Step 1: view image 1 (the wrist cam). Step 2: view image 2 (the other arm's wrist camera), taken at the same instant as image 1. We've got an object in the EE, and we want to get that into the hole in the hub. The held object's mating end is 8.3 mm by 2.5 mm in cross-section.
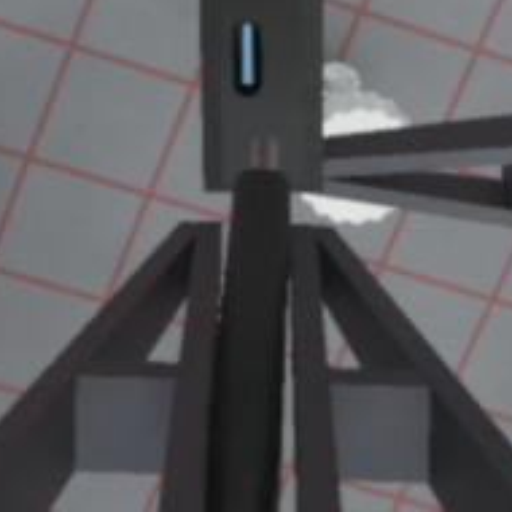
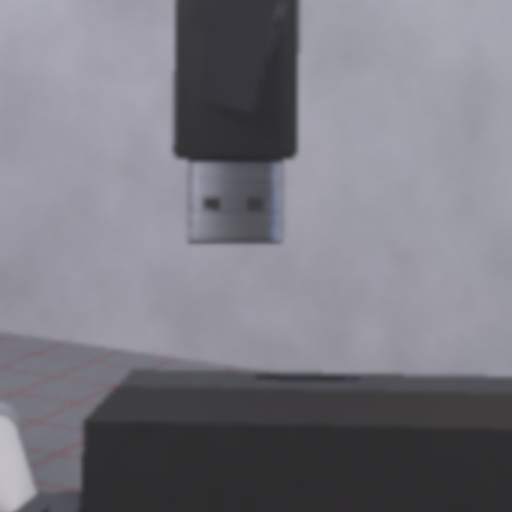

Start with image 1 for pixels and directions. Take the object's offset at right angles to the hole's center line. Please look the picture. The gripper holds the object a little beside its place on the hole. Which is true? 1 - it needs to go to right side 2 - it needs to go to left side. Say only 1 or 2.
2
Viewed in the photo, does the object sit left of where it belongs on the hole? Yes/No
No
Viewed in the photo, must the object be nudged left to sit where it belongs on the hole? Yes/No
Yes
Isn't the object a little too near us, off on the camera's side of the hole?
No
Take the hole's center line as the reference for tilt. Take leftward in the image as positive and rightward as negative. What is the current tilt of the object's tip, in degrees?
-2°
